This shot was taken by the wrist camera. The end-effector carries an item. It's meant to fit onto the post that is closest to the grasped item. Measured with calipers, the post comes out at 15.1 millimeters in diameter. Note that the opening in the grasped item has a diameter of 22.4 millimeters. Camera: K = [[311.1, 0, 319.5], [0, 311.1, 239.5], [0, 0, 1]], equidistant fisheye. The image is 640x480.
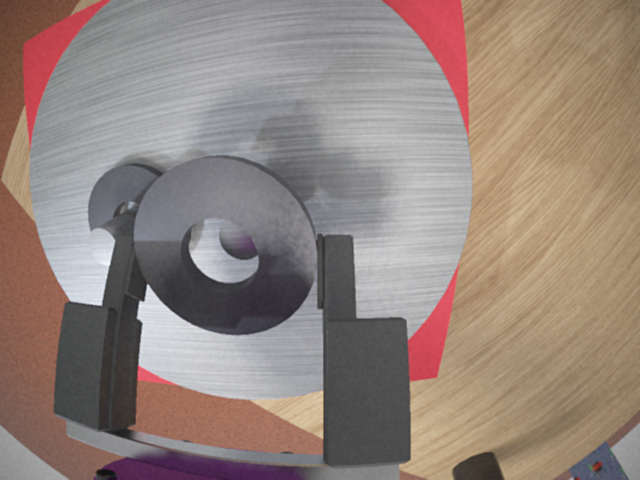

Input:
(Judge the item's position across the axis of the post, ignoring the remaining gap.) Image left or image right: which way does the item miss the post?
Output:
Image left

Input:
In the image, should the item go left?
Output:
No

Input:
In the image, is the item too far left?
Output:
Yes
